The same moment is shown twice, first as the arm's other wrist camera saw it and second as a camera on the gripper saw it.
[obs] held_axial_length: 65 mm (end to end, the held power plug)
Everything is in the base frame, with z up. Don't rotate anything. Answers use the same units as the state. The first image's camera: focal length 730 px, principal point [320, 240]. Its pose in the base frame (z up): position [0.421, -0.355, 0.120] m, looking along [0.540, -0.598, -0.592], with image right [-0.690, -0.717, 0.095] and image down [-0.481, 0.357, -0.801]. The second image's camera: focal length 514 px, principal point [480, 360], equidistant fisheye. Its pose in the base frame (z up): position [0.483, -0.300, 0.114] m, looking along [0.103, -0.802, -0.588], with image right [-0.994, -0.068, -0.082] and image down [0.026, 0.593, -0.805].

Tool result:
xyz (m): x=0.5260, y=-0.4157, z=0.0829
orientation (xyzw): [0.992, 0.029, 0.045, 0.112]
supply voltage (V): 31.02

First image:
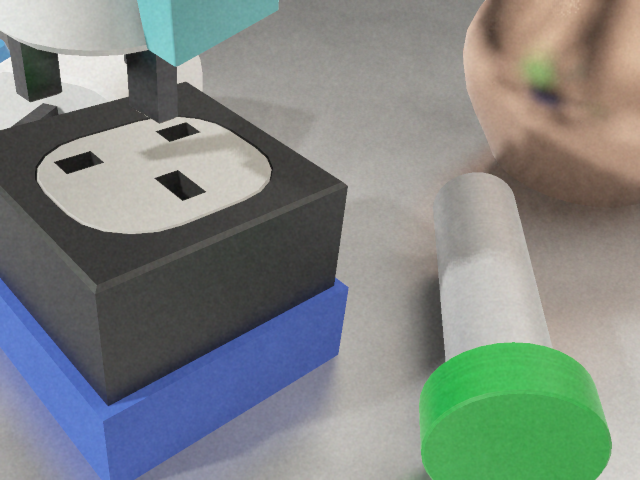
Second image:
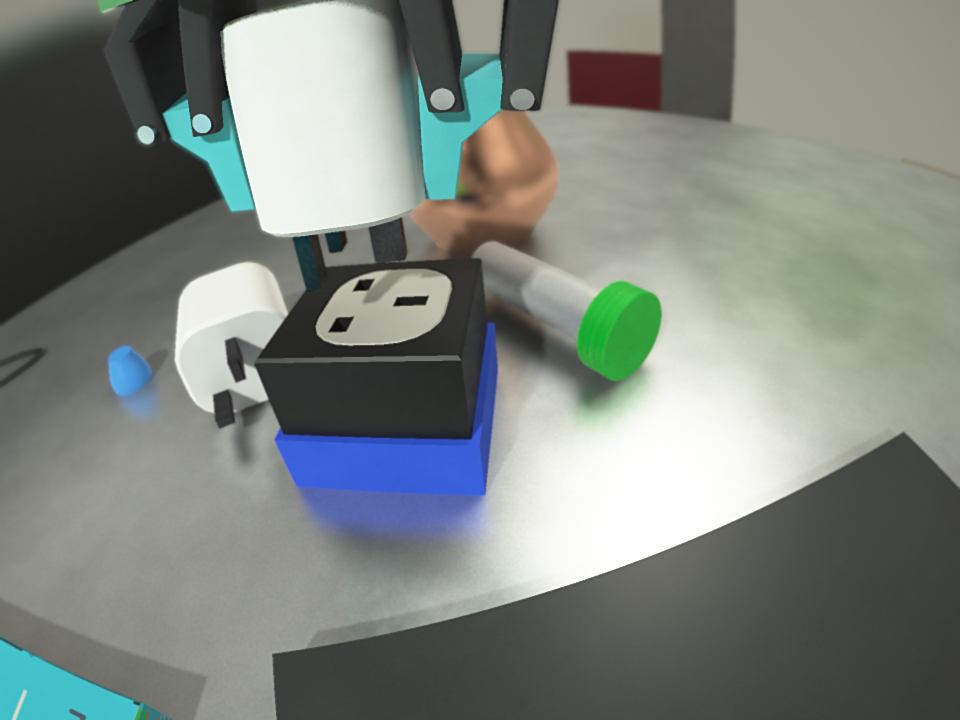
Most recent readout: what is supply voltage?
31.02 V
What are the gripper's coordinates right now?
x=0.5260, y=-0.4157, z=0.0829
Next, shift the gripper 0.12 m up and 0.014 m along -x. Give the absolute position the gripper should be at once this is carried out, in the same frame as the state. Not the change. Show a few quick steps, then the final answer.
Now at x=0.5260, y=-0.4157, z=0.0829
Move by x=-0.0140, y=0.0000, z=0.1200
x: 0.5260 - 0.0140 = 0.5120
y: -0.4157 + 0.0000 = -0.4157
z: 0.0829 + 0.1200 = 0.2029
=> x=0.5120, y=-0.4157, z=0.2029
